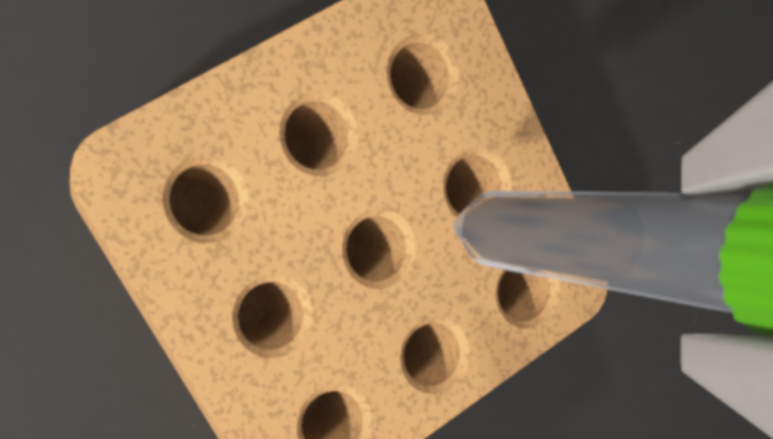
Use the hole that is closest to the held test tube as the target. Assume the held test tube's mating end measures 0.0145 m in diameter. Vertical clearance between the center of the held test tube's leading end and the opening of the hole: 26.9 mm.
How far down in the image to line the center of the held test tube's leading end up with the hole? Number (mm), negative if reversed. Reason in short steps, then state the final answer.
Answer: Tip at (460, 225), hole at (379, 249)
Gap along the axis ≈ 26.9 mm
Pushed straight in, it lands at (402, 227)
Its miss has a component of 22.2 px up in the image
Scale that way ≈ 4.13 px/mm
Offset = 22.2 / 4.13 = 5.4 mm
So: 5.4

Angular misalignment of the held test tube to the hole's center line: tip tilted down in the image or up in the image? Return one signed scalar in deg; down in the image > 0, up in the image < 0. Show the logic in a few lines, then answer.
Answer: Tip at (460, 225)
50 mm back along its center line: (640, 243)
If it were straight, that would be at (642, 219)
The difference has a component of 23.9 px down in the image
At about 7.04 px/mm, that's 23.9 / 7.04 = 3.4 mm
Its rear end leans asin(3.4 / 50) = 4° that way, so its tip points up in the image
So: -4

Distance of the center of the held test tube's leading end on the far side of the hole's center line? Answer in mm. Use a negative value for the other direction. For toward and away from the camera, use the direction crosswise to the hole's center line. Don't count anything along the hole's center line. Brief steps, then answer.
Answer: Tip at (460, 225), hole at (379, 249)
Gap along the axis ≈ 26.9 mm
Pushed straight in, it lands at (402, 227)
Its miss has a component of 23.1 px away from the camera
Scale that way ≈ 3.76 px/mm
Offset = 23.1 / 3.76 = 6.1 mm
So: 6.1

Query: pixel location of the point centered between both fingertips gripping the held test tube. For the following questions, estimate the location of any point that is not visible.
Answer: (699, 264)

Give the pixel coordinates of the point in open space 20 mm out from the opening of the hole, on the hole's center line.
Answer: (417, 250)

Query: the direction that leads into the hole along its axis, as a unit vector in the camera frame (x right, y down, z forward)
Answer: [-0.30, -0.06, 0.95]

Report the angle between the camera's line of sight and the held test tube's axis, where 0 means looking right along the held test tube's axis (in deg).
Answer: 30 degrees

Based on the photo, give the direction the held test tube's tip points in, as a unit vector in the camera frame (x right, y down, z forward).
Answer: [-0.30, -0.13, 0.95]

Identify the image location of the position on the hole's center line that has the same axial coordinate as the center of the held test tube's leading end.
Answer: (433, 251)
